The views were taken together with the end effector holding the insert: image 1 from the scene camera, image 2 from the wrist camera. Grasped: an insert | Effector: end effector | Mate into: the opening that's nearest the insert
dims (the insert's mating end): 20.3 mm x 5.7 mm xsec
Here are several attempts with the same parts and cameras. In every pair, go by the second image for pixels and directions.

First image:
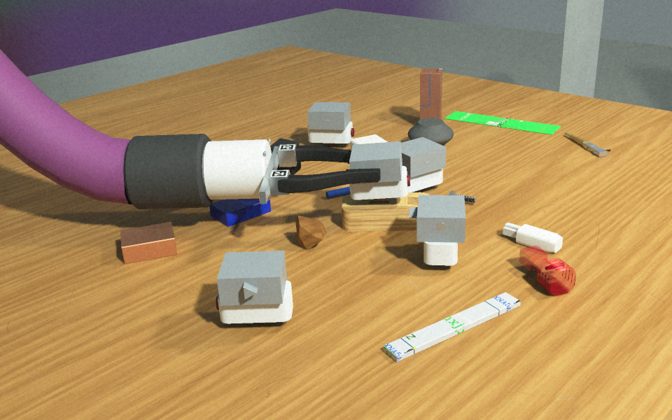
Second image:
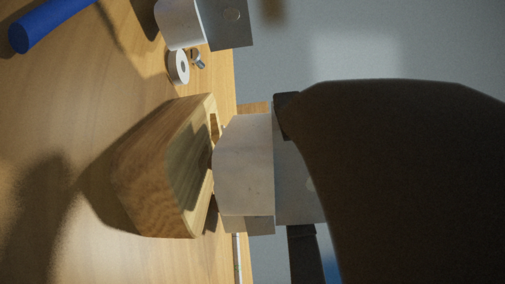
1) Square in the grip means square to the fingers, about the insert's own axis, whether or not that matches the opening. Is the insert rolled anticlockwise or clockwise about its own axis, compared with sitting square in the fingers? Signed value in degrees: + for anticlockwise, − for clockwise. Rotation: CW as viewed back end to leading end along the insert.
-4
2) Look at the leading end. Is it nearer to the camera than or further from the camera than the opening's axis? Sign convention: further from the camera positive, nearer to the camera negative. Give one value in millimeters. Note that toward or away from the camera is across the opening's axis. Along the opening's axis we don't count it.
2
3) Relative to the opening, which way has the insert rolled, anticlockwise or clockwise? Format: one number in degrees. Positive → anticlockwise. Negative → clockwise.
-4
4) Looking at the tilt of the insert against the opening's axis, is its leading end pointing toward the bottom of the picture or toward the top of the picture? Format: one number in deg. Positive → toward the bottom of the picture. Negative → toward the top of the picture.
-4
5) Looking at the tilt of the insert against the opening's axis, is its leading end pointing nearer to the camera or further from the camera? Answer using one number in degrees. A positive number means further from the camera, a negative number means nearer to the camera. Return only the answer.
2
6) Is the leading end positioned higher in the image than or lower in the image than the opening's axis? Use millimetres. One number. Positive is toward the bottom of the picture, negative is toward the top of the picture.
1
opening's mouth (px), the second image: (204, 157)
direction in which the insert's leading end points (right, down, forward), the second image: [-0.99, 0.05, 0.10]

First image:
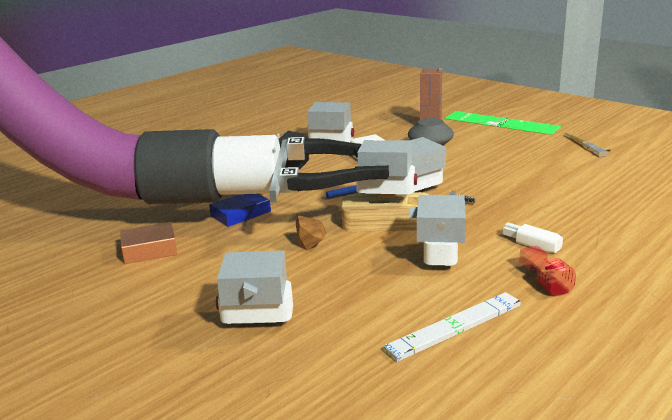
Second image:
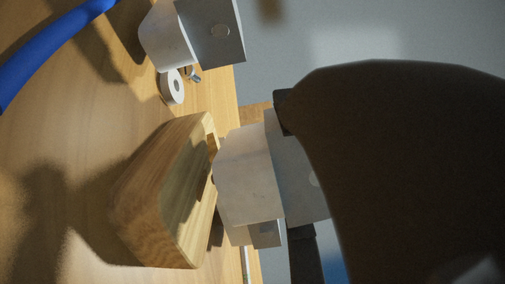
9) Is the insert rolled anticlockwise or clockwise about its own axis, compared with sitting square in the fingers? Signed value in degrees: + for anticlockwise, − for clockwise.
-8
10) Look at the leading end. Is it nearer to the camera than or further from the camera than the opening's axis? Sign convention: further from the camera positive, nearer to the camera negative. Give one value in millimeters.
5
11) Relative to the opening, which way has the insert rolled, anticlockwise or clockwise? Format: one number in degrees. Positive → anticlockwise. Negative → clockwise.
-8
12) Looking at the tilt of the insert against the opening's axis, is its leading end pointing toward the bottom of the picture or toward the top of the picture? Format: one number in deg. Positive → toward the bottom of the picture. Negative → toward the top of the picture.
3
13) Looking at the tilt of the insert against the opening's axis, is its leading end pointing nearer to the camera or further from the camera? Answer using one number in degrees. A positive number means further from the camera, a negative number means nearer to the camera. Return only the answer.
2
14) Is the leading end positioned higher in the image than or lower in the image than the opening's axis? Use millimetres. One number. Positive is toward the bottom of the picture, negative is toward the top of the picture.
-4
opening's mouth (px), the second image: (202, 184)
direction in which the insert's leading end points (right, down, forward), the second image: [-0.97, 0.23, 0.11]
